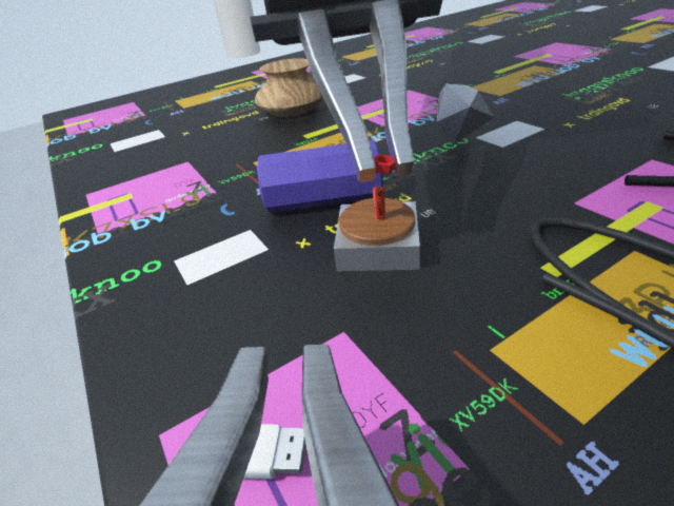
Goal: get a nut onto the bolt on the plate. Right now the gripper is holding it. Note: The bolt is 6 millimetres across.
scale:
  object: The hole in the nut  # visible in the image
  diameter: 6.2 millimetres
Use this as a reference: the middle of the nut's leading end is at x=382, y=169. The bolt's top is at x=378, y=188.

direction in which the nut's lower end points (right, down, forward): [-0.11, 0.76, 0.65]
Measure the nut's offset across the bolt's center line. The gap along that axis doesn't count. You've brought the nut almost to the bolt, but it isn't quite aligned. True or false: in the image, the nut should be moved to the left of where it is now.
True
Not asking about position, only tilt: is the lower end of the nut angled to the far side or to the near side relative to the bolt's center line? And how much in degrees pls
3° to the far side
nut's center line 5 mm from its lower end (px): x=384, y=160
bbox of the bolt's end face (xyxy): [373, 185, 384, 191]
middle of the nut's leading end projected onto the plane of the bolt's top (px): x=383, y=191
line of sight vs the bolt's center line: 61°
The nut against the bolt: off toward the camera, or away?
toward the camera
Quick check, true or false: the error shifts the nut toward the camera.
True
